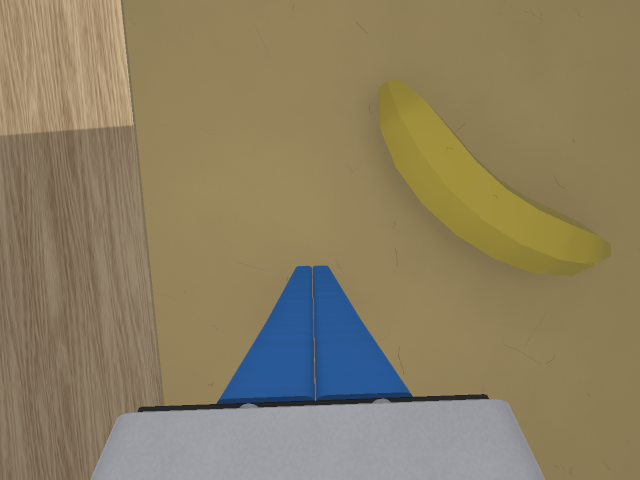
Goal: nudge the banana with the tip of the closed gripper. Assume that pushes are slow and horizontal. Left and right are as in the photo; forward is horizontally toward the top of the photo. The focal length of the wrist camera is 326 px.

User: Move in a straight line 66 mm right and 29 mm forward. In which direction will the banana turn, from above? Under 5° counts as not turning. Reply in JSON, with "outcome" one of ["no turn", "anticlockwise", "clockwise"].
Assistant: {"outcome": "no turn"}

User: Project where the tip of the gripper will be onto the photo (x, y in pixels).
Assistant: (467, 205)

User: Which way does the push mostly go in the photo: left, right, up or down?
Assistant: right

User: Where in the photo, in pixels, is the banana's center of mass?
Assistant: (483, 197)

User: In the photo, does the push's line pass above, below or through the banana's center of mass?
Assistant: Through it
